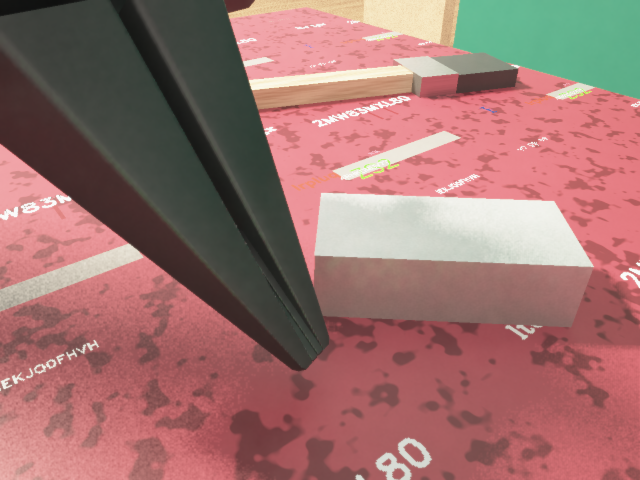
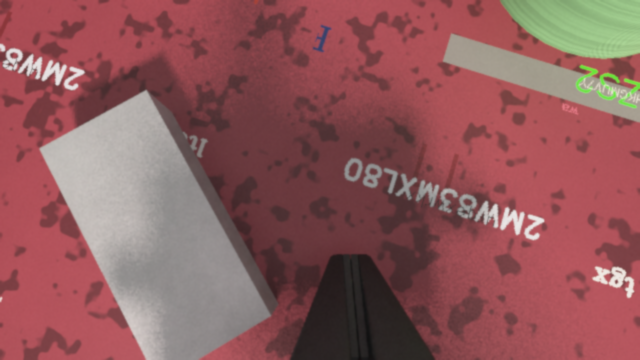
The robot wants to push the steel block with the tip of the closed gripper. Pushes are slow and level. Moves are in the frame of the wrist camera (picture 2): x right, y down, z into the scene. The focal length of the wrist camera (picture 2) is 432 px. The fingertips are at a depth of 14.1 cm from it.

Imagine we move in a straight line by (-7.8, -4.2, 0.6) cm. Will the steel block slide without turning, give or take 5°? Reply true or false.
false

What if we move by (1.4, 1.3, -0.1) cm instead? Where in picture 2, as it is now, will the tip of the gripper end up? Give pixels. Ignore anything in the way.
(394, 299)

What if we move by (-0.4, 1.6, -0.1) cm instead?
(338, 308)
